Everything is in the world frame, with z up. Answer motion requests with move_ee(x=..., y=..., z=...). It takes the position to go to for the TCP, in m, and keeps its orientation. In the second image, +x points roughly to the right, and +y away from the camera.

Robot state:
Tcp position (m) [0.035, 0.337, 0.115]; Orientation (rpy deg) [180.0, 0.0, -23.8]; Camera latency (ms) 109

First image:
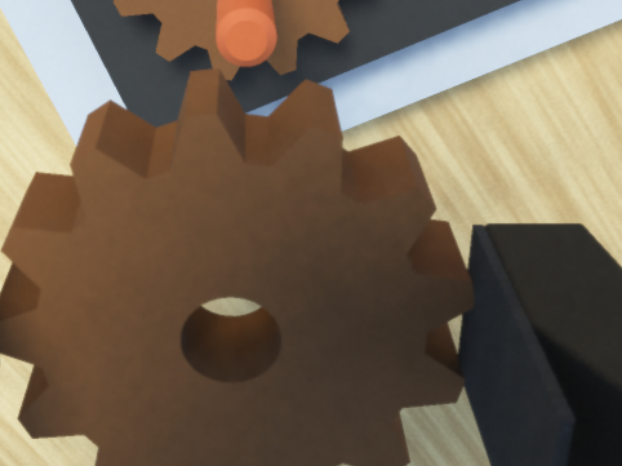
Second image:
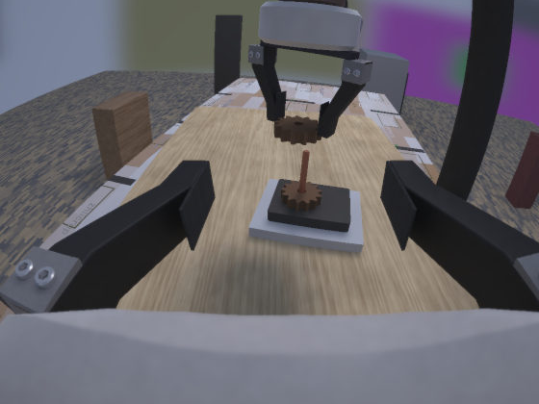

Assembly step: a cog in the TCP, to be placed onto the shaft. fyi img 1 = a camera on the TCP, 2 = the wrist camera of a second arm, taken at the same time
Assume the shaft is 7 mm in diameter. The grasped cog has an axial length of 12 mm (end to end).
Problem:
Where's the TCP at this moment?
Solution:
[0.035, 0.337, 0.115]
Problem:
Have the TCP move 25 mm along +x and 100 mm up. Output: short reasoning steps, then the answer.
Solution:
Now at [0.035, 0.337, 0.115]
Move by [0.025, 0.000, 0.100]
x: 0.035 + 0.025 = 0.060
y: 0.337 + 0.000 = 0.337
z: 0.115 + 0.100 = 0.215
Final answer: move_ee(x=0.060, y=0.337, z=0.215)
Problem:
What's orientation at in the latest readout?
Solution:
[180.0, 0.0, -23.8]
